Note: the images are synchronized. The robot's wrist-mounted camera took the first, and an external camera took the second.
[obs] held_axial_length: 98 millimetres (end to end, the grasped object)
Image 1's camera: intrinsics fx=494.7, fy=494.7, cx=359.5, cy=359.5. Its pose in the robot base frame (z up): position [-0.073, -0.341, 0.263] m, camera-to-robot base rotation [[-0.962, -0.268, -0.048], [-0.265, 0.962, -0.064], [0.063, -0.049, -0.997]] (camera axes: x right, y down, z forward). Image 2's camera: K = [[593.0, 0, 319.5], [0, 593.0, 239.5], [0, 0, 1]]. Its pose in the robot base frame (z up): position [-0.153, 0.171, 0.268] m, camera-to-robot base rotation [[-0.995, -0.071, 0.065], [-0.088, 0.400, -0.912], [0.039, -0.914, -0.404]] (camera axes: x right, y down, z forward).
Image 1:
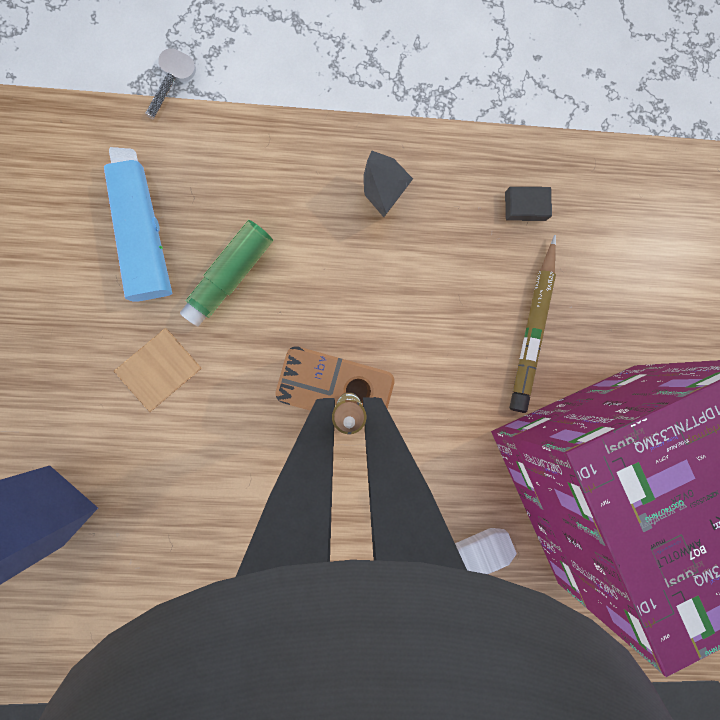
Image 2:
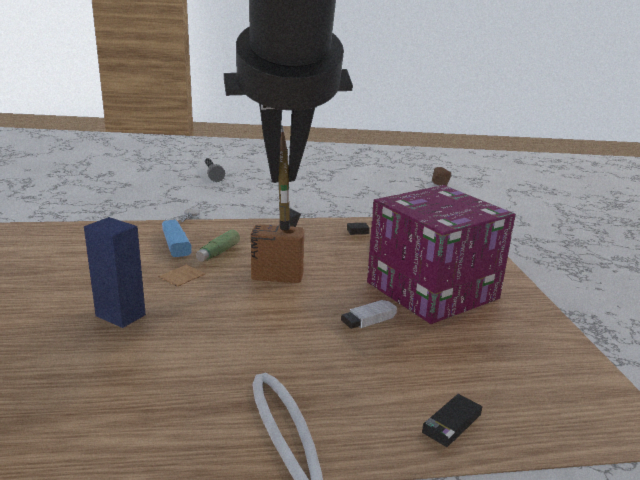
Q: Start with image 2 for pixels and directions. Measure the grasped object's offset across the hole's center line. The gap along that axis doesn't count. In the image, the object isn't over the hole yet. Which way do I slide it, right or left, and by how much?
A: Right, 3.6 mm
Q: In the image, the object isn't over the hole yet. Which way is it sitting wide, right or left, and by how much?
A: Left, 3.6 mm
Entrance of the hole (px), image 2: [288, 230]
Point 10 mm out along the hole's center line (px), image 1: [359, 391]
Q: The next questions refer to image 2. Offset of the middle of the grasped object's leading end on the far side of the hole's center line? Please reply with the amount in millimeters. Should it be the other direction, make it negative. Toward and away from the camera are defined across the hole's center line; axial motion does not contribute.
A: -5.5
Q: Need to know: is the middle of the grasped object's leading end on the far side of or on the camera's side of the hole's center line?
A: Camera's side
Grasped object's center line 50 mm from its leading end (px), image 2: [283, 178]
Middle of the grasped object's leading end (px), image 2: [284, 229]
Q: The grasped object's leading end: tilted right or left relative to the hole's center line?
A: Right
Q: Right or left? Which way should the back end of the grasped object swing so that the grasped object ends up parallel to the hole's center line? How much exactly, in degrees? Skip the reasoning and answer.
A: Right, 2°
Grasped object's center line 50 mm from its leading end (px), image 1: [349, 410]
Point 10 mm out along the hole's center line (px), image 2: [288, 220]
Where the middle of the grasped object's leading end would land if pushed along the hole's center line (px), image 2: [284, 232]
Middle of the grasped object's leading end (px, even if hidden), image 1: [348, 403]
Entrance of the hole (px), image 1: [358, 391]
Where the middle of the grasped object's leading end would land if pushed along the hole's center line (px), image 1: [348, 402]
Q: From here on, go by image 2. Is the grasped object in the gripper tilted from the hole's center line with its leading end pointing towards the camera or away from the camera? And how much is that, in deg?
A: Away, 1°
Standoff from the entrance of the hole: 3.9 mm
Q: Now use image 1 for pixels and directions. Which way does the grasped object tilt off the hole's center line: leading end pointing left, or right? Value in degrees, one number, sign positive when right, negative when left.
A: 2
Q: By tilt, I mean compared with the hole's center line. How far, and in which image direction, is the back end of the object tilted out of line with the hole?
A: 2° to the left
